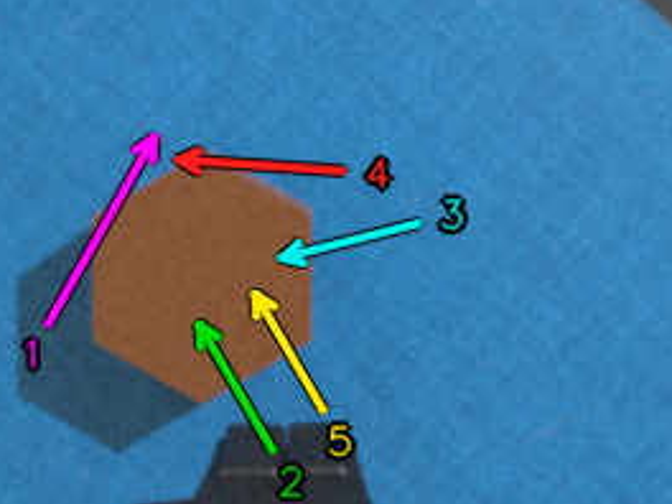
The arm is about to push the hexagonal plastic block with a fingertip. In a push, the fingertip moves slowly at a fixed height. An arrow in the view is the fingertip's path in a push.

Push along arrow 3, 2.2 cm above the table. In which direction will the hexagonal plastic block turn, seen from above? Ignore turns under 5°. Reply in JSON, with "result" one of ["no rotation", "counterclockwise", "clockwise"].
{"result": "no rotation"}
